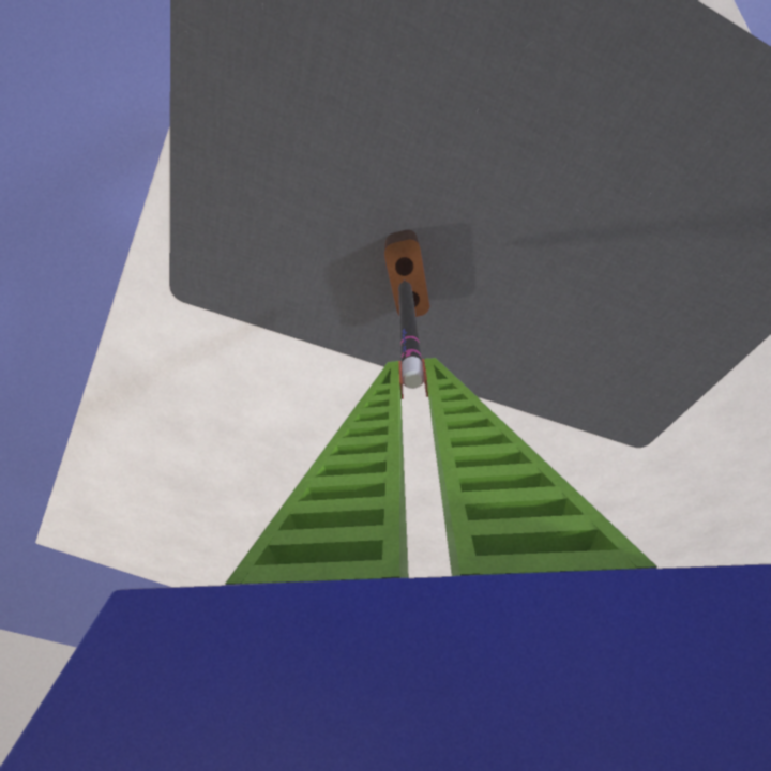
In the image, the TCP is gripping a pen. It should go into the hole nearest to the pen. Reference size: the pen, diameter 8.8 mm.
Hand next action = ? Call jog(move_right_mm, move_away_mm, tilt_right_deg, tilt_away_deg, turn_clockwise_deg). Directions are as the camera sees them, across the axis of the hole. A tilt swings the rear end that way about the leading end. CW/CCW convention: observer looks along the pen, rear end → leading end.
jog(0.9, 0.1, 0, 0, 0)
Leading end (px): (404, 280)
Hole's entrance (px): (404, 266)
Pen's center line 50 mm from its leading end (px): (406, 306)
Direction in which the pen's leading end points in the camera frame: [0.02, -0.56, 0.83]
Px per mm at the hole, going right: 1.3
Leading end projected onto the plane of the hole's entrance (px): (403, 266)
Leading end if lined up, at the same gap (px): (405, 280)
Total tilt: 0°
